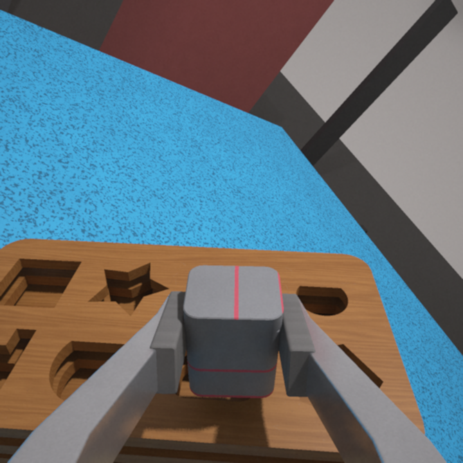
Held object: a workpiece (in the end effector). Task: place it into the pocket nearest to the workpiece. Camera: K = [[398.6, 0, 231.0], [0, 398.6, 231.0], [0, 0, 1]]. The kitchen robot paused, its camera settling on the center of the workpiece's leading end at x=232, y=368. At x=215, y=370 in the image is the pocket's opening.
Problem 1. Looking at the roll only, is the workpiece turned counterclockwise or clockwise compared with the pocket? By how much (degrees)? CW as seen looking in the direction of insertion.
counterclockwise, 3 degrees
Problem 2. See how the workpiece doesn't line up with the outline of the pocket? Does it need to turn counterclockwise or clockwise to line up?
clockwise
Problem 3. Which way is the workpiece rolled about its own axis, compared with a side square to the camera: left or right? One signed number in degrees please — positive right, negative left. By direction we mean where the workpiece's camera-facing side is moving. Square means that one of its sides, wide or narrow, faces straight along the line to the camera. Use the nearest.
0
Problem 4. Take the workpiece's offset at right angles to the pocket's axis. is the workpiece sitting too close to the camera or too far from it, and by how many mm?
too close to the camera, 6 mm
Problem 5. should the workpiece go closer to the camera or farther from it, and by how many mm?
farther from the camera, 6 mm
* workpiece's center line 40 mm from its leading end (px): x=233, y=299
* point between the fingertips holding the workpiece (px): x=233, y=311
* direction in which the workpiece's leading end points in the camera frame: [-0.01, 0.82, 0.57]
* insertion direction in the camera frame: [-0.01, 0.82, 0.57]
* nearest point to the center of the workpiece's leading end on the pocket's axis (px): x=214, y=356
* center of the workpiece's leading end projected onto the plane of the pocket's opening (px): x=231, y=382
